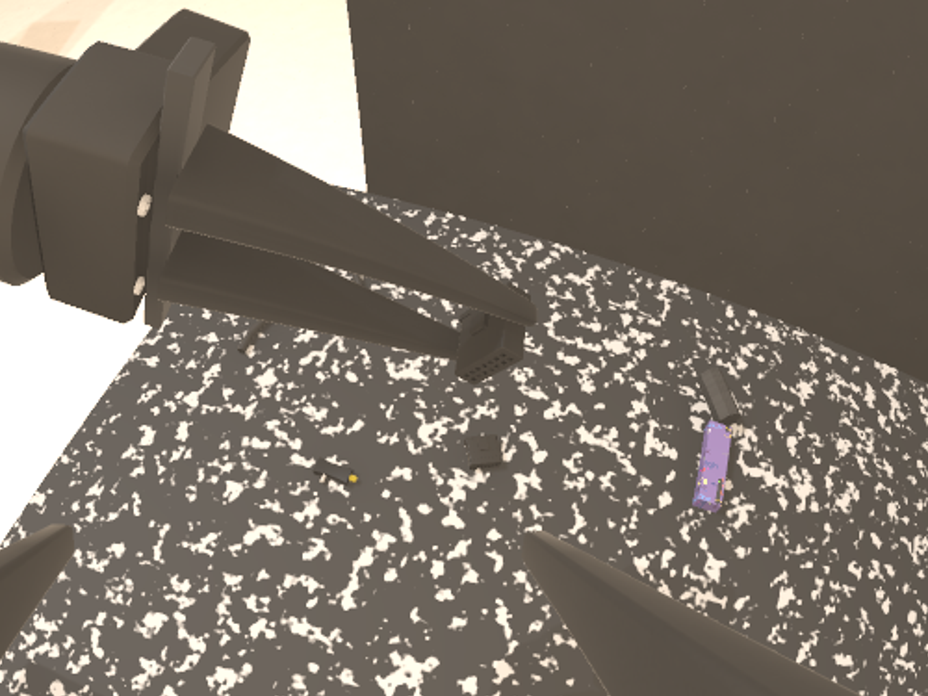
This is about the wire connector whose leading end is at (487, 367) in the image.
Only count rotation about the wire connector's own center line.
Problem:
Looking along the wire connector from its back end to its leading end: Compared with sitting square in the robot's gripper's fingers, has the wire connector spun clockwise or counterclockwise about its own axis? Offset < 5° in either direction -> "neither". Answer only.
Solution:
Counterclockwise
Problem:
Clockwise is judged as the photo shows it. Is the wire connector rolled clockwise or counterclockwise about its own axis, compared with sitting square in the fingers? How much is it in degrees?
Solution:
Clockwise, 11°
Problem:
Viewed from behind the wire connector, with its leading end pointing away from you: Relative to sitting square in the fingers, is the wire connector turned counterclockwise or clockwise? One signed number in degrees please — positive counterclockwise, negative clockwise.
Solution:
11
